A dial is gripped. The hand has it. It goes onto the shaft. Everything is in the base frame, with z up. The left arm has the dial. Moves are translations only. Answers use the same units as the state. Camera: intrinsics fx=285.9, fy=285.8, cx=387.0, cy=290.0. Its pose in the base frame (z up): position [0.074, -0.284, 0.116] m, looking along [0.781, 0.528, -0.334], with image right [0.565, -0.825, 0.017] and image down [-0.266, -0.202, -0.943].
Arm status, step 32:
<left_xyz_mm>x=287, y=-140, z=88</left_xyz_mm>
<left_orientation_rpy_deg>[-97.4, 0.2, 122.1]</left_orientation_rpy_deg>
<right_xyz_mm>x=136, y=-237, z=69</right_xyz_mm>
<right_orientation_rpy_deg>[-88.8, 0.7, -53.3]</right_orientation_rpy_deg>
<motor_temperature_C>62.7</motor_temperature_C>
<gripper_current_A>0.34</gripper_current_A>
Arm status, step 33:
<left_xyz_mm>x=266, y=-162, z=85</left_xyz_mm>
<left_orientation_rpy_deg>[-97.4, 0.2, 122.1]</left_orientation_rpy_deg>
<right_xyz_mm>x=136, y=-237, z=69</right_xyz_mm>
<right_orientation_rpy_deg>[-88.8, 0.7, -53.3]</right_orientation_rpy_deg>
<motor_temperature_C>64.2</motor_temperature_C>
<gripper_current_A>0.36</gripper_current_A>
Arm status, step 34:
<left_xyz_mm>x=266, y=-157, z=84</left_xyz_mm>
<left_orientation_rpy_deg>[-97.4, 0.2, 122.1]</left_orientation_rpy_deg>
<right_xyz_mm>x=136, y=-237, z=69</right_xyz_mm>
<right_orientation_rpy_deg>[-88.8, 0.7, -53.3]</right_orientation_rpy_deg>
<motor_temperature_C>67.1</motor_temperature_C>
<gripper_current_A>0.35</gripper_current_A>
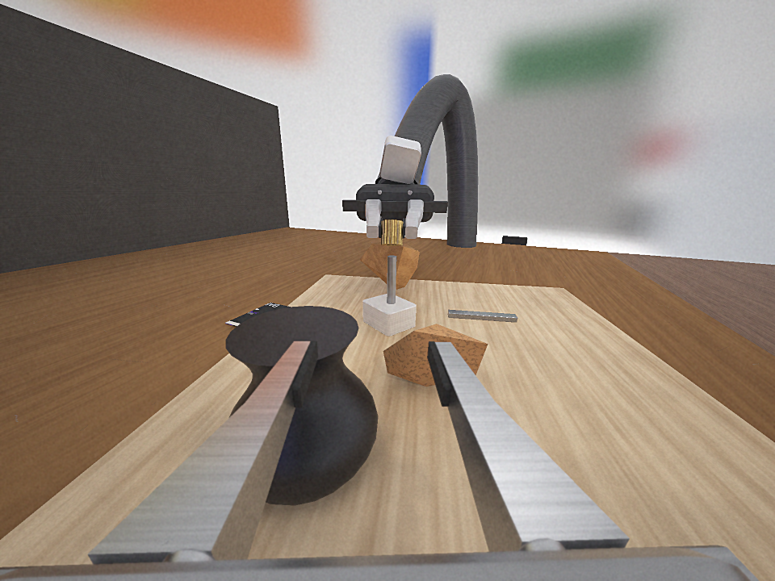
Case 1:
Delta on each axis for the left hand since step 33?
x=0, y=5, z=-1
